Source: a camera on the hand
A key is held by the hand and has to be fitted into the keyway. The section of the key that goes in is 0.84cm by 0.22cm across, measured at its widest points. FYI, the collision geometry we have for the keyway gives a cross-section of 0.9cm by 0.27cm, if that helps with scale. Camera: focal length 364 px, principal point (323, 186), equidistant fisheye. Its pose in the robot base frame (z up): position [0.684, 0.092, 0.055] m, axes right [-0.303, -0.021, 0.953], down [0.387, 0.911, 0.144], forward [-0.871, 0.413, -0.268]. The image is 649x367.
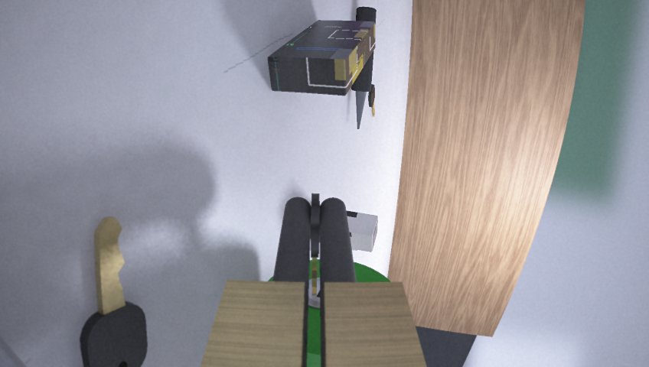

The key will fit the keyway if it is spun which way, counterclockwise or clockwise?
clockwise
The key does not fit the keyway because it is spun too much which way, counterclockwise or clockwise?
counterclockwise
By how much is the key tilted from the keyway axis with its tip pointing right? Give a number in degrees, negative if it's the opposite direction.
0
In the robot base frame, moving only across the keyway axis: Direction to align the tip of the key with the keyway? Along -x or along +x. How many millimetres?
4 mm -x
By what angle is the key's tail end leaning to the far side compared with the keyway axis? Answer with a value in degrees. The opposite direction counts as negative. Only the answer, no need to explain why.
1
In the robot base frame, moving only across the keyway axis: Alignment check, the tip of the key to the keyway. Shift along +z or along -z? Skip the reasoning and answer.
+z
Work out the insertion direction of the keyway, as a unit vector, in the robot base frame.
[0.00, 1.00, 0.00]
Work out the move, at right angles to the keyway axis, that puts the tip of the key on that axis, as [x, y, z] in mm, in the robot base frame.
[-4.4, 0.0, 2.4]
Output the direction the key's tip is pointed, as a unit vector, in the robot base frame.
[0.02, 1.00, 0.00]
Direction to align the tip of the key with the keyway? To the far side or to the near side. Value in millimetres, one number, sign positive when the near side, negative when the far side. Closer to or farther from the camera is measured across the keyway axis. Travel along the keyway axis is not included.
-3
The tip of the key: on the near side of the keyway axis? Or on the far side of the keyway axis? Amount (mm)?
3 mm to the near side
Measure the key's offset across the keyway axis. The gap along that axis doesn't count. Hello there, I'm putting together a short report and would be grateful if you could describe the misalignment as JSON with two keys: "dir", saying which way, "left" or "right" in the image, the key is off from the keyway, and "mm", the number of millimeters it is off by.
{"dir": "left", "mm": 4}
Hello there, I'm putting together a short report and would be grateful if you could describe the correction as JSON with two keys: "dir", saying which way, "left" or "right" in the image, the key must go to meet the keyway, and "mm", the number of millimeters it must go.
{"dir": "right", "mm": 4}
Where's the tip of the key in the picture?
(314, 293)
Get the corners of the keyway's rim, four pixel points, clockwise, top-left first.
(322, 284), (327, 286), (322, 298), (316, 296)
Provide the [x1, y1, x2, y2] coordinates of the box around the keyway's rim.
[316, 284, 327, 298]
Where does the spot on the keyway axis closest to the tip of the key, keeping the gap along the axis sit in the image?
(322, 288)
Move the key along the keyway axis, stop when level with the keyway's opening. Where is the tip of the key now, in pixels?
(314, 296)
